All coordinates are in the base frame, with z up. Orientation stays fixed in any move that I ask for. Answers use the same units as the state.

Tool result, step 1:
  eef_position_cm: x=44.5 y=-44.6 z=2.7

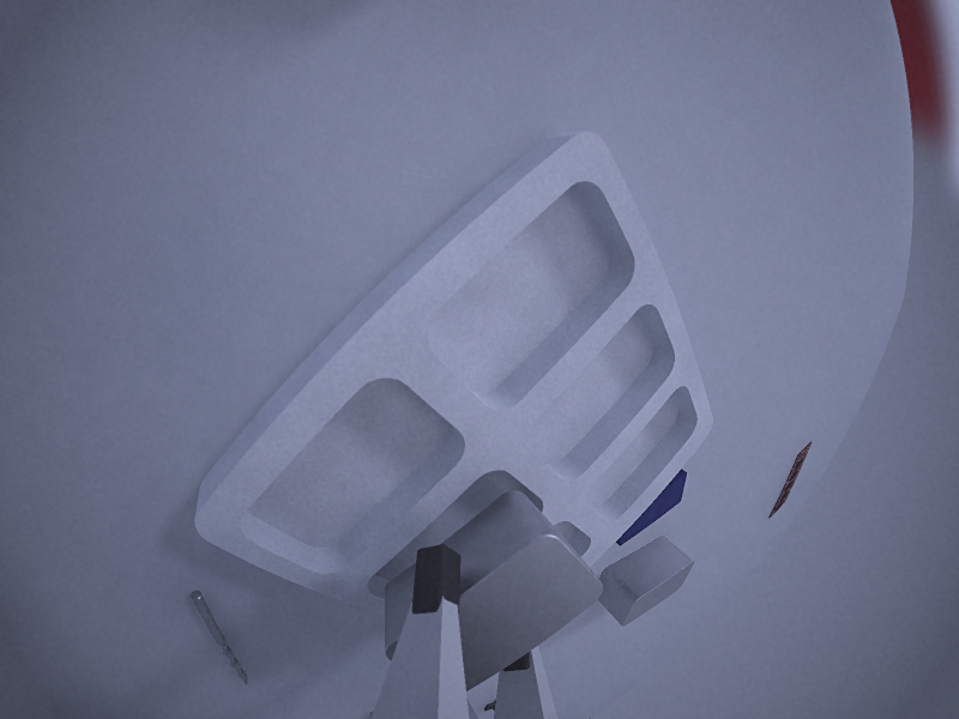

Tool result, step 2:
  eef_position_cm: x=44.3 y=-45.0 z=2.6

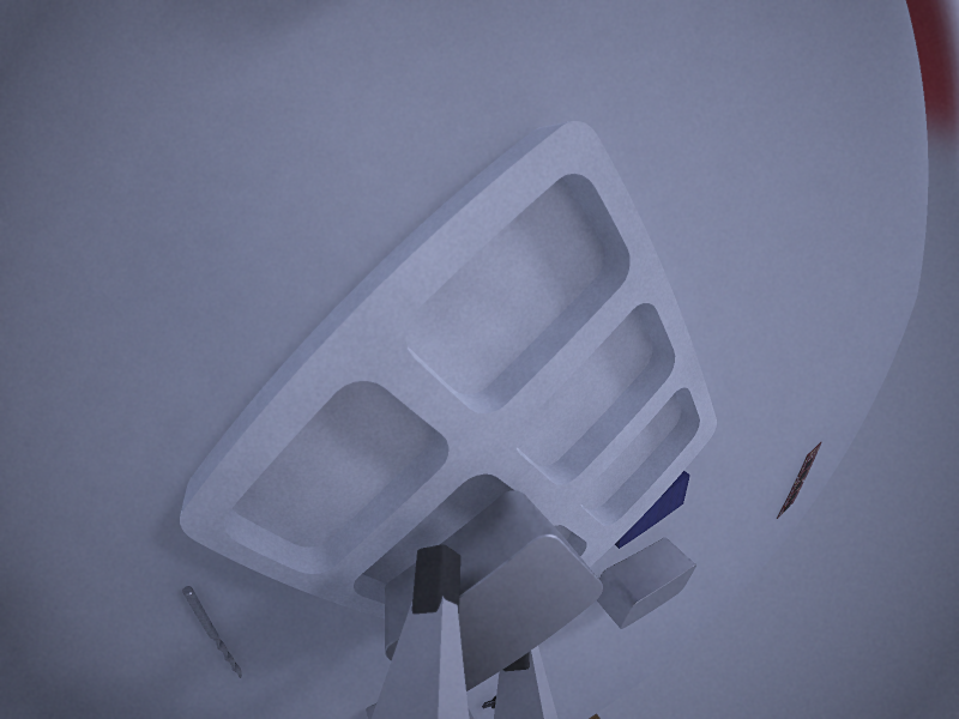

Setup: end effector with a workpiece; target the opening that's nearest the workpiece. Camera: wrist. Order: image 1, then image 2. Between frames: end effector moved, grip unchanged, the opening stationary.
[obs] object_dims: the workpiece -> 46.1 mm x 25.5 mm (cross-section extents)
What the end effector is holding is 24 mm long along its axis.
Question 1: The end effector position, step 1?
x=44.5 y=-44.6 z=2.7
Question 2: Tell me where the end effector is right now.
x=44.3 y=-45.0 z=2.6
